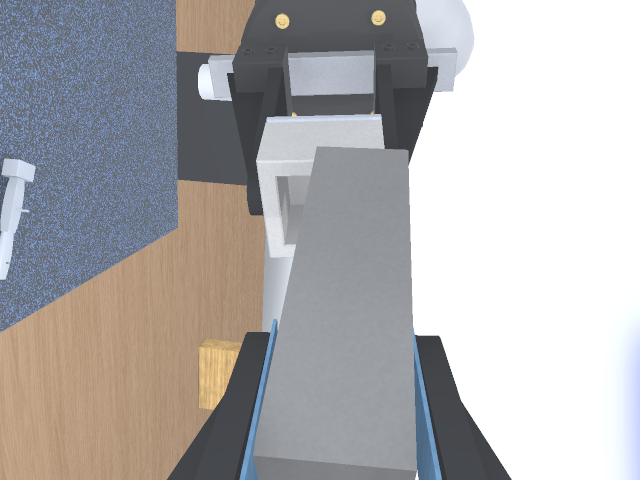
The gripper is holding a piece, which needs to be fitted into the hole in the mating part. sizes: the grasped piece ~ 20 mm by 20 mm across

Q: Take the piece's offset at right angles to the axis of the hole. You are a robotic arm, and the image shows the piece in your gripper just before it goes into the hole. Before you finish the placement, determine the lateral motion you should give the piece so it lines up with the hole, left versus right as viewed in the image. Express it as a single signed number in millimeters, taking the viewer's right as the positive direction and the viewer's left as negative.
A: -8.9 mm

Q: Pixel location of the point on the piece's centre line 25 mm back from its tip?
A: x=354, y=259

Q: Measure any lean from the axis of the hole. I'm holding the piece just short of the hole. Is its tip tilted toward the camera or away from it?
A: Toward the camera.

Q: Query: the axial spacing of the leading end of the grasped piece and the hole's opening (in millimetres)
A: 2.0 mm

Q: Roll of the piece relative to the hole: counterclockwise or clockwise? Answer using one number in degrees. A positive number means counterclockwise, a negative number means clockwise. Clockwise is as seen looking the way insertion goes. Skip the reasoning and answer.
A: -1.7

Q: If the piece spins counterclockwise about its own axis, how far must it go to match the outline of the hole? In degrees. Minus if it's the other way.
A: 1.7

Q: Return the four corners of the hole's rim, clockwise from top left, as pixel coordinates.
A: x=276, y=177, x=366, y=175, x=365, y=244, x=284, y=245

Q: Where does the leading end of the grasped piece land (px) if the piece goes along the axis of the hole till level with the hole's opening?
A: x=360, y=180

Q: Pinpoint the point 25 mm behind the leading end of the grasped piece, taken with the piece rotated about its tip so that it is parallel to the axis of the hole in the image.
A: x=363, y=256

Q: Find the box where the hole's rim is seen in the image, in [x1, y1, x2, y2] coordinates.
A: [276, 175, 366, 245]

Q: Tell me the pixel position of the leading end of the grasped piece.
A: x=360, y=185

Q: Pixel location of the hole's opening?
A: x=323, y=212

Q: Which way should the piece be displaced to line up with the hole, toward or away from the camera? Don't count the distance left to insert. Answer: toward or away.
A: away

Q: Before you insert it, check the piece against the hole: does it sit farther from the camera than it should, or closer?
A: Closer

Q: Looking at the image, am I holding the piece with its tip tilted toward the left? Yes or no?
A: No

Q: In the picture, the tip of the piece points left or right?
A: right

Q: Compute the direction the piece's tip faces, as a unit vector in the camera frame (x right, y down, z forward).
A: [0.11, -0.66, 0.75]
